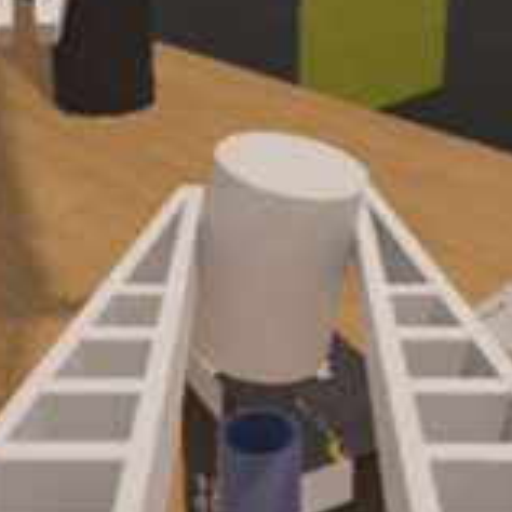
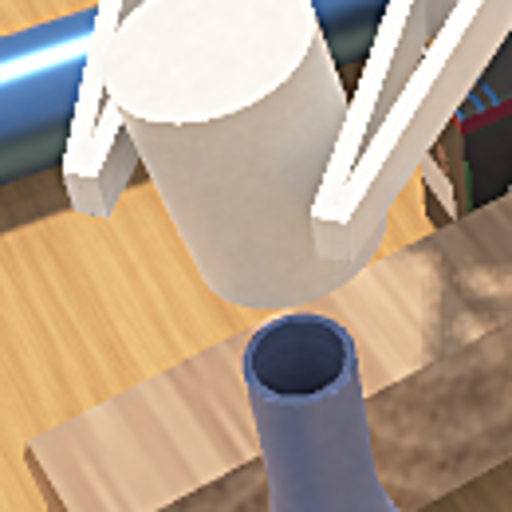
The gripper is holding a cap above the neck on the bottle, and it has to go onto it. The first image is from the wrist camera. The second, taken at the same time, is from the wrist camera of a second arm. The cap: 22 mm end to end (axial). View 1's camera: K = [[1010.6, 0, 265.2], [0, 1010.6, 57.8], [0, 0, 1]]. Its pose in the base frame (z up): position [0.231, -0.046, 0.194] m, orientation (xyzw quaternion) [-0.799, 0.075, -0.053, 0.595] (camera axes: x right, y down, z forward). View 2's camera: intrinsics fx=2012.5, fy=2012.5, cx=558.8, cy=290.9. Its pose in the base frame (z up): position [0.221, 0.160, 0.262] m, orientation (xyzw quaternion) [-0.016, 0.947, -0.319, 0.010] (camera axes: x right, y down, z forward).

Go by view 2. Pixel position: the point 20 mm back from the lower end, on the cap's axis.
[217, 64]

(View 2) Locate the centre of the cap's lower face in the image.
[291, 234]

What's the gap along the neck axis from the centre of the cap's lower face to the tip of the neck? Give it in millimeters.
14.4 mm

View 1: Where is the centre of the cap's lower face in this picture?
[255, 339]

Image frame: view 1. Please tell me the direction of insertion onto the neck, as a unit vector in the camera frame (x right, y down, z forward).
[0.01, 0.96, 0.29]

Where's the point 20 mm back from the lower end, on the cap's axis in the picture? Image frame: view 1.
[288, 182]

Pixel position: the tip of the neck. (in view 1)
[258, 432]

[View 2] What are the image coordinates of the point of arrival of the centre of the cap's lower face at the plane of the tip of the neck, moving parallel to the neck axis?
[310, 335]

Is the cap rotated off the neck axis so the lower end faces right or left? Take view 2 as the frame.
Right

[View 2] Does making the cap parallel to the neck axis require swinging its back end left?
No

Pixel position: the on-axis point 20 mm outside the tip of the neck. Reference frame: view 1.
[257, 285]

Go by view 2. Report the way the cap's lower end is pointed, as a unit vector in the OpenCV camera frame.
[0.19, 0.63, 0.75]

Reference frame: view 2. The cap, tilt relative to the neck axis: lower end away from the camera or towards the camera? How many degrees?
Towards, 5°

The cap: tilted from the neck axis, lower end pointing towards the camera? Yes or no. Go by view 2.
Yes

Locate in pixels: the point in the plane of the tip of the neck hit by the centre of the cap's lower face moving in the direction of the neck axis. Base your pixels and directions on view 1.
[256, 446]

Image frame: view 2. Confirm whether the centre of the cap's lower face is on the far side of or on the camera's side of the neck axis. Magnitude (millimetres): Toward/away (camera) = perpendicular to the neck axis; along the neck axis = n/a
Far side, 2.3 mm

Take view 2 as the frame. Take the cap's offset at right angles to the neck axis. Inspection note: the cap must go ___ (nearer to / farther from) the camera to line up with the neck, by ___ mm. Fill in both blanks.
Nearer to, 2.3 mm

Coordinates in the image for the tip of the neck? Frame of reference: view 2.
[298, 357]

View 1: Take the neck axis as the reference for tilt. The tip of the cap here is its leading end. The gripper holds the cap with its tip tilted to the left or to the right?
The tip is tilted to the left.

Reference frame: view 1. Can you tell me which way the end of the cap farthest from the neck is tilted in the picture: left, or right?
Right
